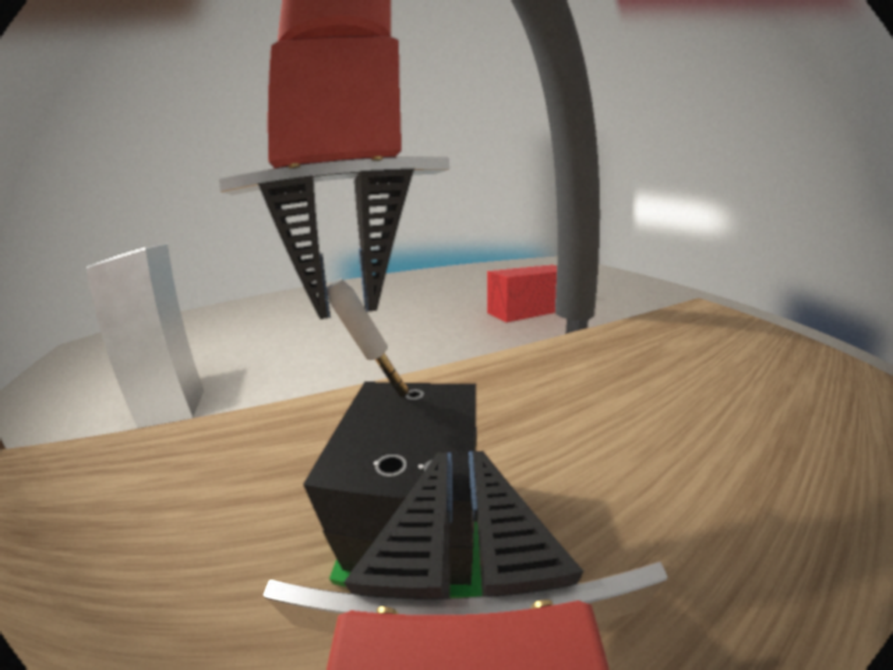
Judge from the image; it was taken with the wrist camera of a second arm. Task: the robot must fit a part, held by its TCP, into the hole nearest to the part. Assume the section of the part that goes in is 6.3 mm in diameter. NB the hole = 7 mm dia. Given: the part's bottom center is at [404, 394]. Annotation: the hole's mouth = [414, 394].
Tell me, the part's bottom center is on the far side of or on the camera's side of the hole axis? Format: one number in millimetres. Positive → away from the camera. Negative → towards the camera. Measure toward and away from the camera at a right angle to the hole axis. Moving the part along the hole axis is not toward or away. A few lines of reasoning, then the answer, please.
Bottom at [404, 394], hole at [414, 394]
Gap along the axis ≈ 1.8 mm
Pushed straight in, it lands at [405, 396]
Its miss has a component of 1.5 px towards the camera
Scale that way ≈ 0.94 px/mm
Offset = 1.5 / 0.94 = 1.6 mm
Answer: -1.6
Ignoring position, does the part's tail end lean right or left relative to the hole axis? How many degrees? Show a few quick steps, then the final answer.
Bottom at [404, 394]
50 mm back along its center line: [356, 319]
If it were straight, that would be at [396, 304]
The difference has a component of 40.4 px left
At about 2.07 px/mm, that's 40.4 / 2.07 = 19.5 mm
Its tail end leans asin(19.5 / 50) = 23° that way, so its bottom points right
Answer: 23 degrees left
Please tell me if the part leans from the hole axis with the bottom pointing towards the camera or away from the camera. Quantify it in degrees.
6 degrees away
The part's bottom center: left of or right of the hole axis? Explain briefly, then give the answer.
Bottom at [404, 394], hole at [414, 394]
Gap along the axis ≈ 1.8 mm
Pushed straight in, it lands at [405, 396]
Its miss has a component of 9.3 px left
Scale that way ≈ 1.82 px/mm
Offset = 9.3 / 1.82 = 5.1 mm
Answer: Left
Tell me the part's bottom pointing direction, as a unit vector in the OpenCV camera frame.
[0.41, 0.78, 0.47]
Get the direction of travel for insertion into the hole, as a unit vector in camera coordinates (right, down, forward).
[0.04, 0.93, 0.36]
